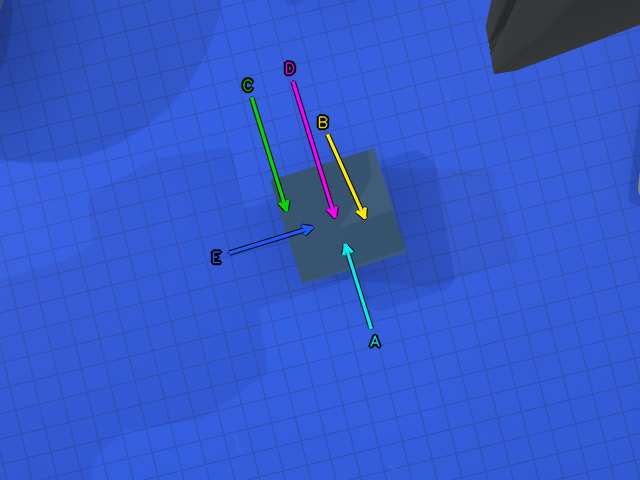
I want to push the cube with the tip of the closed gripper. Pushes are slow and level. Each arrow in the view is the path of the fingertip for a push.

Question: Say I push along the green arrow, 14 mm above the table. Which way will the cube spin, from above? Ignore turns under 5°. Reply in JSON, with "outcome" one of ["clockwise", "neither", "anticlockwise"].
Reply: {"outcome": "anticlockwise"}

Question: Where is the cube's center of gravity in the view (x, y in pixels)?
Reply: [336, 219]
